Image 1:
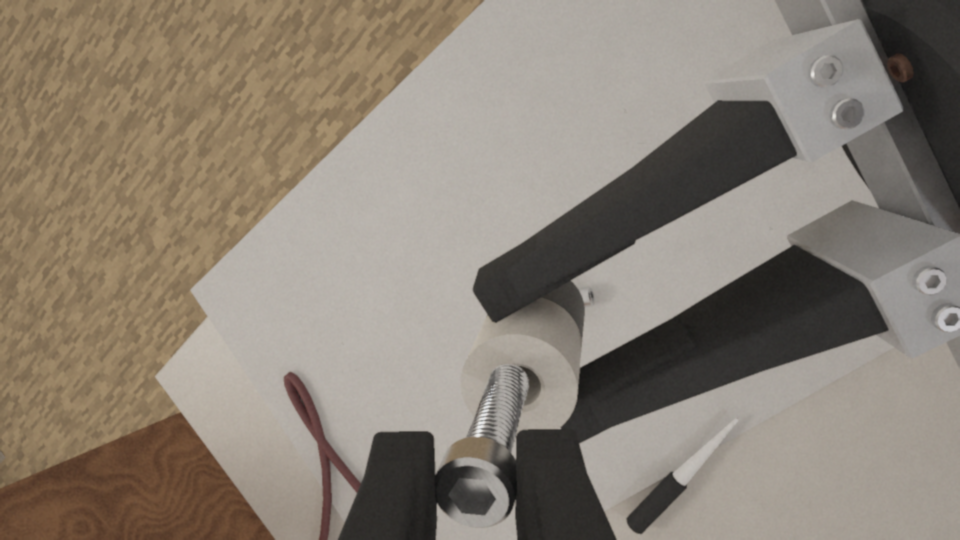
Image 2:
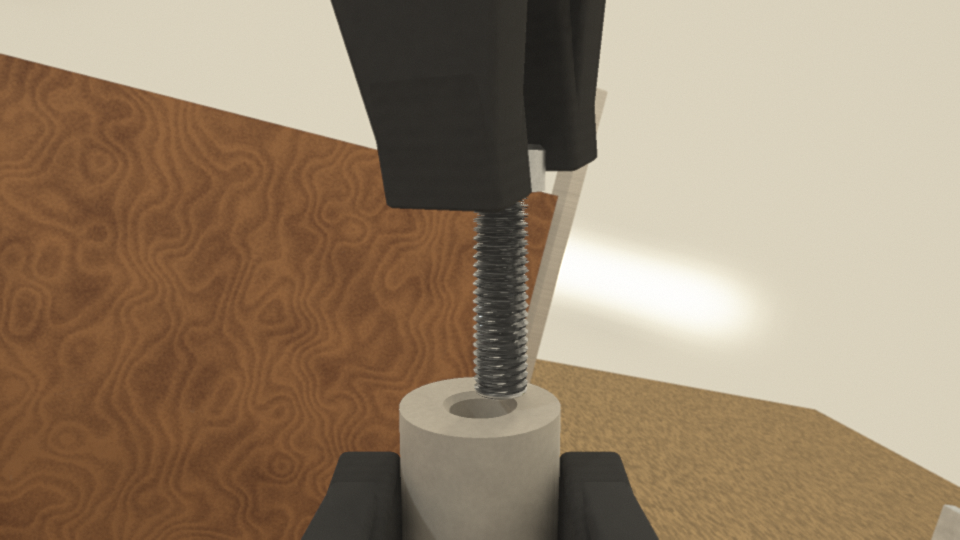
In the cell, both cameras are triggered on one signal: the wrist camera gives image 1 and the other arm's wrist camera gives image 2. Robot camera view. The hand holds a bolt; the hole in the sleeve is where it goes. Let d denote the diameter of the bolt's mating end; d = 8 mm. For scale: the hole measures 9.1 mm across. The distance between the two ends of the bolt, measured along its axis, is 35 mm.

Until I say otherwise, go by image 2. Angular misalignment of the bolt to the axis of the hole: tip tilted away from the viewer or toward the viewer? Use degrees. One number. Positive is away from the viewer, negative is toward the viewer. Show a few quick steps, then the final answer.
If it were straight, the bolt would be seen about 70° from end-on
It's seen about 71° from end-on
Its back end leans 71 - 70 = 1° away from the viewer, so its tip points toward the viewer
So: -1
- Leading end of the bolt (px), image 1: x=509, y=380
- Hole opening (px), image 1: x=517, y=388
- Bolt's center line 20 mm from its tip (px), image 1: x=490, y=438
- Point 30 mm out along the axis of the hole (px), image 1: x=493, y=480
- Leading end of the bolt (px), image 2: x=500, y=390
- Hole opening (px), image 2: x=479, y=403
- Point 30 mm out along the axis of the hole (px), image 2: x=479, y=198
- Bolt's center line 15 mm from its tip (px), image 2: x=500, y=289
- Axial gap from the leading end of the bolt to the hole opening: 2.1 mm
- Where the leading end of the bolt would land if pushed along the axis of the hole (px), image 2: x=500, y=404
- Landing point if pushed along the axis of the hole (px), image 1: x=510, y=375
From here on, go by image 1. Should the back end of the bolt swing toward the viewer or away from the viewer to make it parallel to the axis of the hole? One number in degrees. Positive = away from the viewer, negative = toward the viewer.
-1
